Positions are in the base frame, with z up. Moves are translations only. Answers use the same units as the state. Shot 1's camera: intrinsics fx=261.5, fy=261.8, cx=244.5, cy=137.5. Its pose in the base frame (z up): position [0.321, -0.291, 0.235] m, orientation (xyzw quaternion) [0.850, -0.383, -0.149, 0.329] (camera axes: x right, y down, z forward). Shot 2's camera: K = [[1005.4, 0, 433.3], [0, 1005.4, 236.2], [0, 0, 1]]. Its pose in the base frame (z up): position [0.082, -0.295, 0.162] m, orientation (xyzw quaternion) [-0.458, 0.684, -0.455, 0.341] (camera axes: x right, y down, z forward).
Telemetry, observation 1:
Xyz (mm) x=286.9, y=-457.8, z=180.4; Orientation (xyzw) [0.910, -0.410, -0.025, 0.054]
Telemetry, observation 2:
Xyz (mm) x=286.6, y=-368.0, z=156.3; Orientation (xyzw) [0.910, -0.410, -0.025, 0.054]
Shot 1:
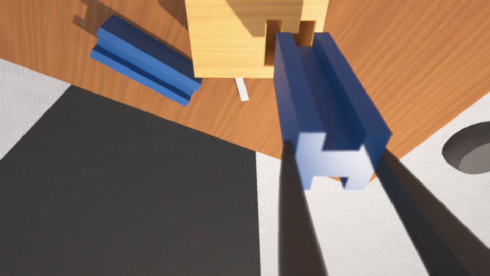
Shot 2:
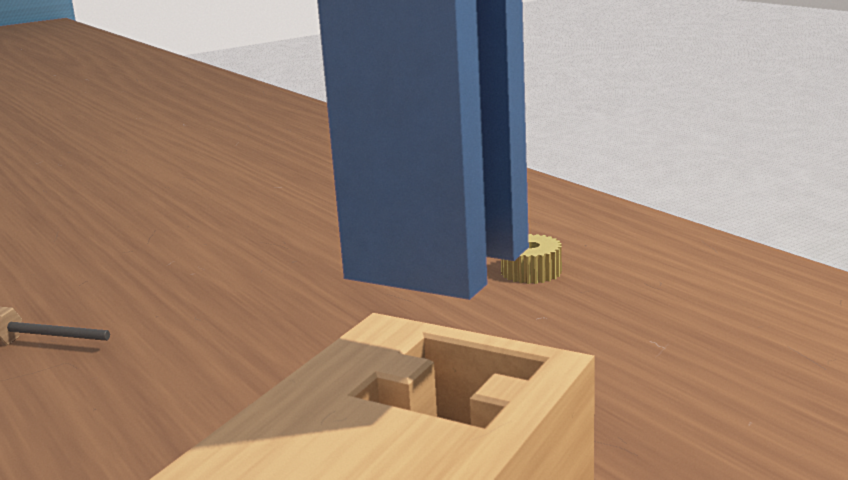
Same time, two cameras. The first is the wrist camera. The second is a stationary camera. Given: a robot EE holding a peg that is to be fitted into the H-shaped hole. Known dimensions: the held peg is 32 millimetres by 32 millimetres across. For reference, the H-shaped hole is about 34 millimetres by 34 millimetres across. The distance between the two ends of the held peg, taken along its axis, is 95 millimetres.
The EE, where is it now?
x=286.6, y=-368.0, z=156.3

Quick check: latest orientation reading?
[0.910, -0.410, -0.025, 0.054]

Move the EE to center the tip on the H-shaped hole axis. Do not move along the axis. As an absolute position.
x=281.8, y=-367.9, z=156.3

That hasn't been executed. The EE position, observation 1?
x=286.9, y=-457.8, z=180.4
